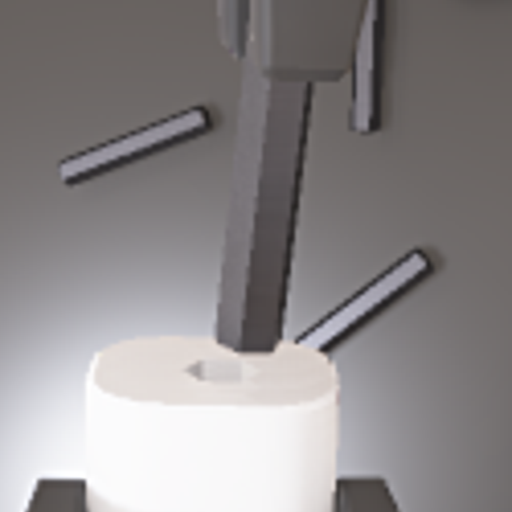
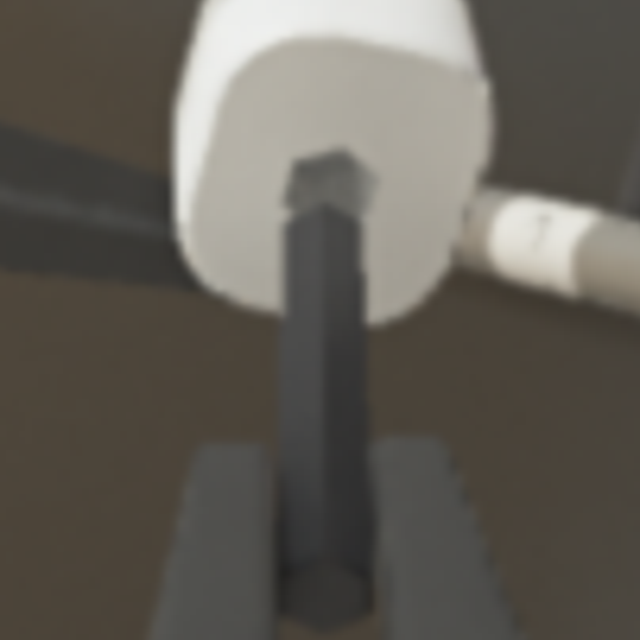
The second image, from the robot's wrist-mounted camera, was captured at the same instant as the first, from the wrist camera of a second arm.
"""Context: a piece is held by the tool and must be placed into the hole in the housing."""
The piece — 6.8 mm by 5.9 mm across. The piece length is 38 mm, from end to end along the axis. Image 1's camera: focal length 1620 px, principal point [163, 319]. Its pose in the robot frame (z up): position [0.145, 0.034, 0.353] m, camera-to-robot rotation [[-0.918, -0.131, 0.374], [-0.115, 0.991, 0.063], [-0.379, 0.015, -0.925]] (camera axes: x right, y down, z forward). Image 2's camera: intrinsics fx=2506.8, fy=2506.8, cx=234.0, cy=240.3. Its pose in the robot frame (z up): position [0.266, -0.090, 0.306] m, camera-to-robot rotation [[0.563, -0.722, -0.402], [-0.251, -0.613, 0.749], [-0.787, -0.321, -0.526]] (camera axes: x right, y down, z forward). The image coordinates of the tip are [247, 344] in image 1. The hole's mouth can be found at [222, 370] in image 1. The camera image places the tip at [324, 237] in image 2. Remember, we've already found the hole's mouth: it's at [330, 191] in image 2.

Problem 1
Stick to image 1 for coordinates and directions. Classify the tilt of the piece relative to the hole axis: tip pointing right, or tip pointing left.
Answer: Left
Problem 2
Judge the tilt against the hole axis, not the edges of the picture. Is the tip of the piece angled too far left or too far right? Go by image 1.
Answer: Too far left
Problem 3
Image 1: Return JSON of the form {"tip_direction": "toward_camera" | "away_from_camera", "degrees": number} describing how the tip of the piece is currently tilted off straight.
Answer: {"tip_direction": "away_from_camera", "degrees": 3}
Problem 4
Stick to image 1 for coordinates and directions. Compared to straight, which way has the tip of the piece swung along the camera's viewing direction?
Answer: Away from the camera
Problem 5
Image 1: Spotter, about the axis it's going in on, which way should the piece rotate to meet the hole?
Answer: Clockwise
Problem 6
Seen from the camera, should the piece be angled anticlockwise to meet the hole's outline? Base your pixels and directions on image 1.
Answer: No
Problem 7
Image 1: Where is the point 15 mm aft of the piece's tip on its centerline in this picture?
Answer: [265, 195]
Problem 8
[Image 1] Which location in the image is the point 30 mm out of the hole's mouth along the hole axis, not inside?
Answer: [229, 62]
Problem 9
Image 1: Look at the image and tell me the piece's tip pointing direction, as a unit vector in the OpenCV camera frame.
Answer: [-0.09, 0.93, 0.35]
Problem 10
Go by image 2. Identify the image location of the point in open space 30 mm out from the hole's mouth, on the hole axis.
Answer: [362, 424]
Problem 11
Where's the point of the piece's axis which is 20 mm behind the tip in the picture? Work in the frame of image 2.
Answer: [324, 408]
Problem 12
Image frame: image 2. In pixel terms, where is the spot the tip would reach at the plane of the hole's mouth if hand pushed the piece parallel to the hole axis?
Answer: [321, 219]
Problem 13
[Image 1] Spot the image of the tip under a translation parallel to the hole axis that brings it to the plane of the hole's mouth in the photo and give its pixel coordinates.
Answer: [246, 371]
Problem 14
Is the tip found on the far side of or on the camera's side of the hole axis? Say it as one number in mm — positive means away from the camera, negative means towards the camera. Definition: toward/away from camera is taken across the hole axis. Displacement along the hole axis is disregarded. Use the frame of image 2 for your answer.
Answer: 2
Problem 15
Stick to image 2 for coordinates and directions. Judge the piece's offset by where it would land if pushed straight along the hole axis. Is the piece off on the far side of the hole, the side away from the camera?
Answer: Yes
